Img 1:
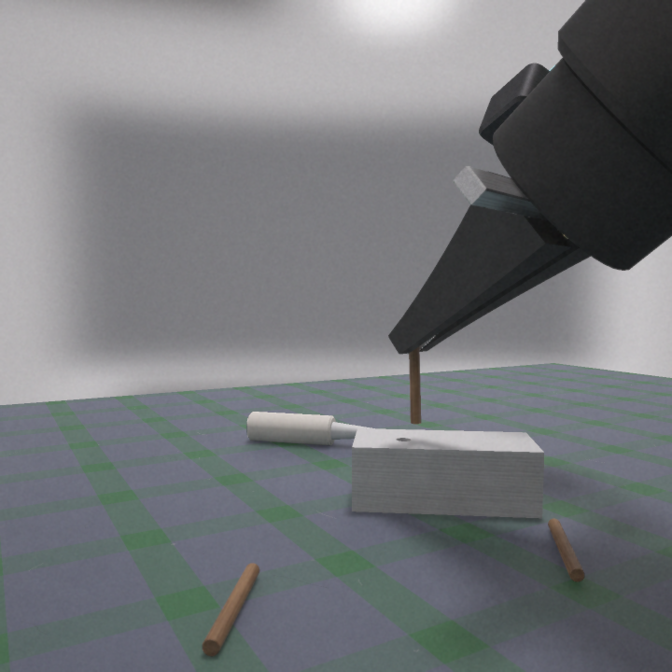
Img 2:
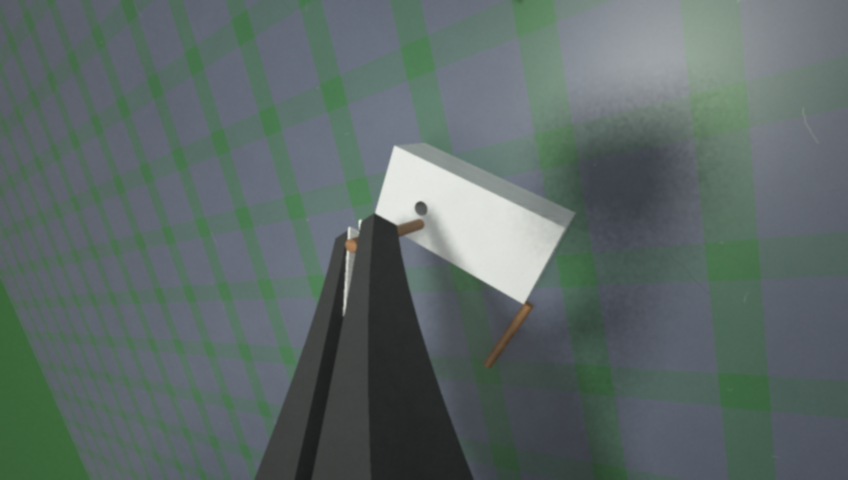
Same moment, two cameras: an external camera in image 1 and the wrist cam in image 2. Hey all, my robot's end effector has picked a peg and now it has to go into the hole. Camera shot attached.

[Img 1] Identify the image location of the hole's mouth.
[403, 439]

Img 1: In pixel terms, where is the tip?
[415, 423]

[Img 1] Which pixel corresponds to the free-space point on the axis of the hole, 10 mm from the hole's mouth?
[403, 414]

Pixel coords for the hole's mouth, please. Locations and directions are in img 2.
[421, 208]

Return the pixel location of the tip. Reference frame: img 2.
[419, 224]

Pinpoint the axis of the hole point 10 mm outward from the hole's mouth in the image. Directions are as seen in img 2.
[408, 213]

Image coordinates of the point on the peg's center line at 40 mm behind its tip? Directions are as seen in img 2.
[351, 245]

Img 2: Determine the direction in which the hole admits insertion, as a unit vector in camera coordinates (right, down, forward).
[0.48, -0.26, 0.84]

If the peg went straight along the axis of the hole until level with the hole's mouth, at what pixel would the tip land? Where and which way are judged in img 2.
[428, 220]

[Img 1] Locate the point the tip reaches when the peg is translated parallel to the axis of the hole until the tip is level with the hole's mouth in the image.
[415, 441]

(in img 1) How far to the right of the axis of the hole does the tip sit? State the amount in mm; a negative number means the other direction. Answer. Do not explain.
5

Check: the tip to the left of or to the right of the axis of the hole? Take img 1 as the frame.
Right

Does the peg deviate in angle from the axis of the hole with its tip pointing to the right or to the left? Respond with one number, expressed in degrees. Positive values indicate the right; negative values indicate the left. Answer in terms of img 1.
2

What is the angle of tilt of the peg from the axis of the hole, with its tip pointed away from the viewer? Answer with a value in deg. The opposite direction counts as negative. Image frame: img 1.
-3

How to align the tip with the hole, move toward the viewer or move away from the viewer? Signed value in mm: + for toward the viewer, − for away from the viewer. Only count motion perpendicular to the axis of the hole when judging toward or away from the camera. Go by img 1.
-3

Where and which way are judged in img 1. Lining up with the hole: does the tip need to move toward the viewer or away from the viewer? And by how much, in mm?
Away, 3 mm
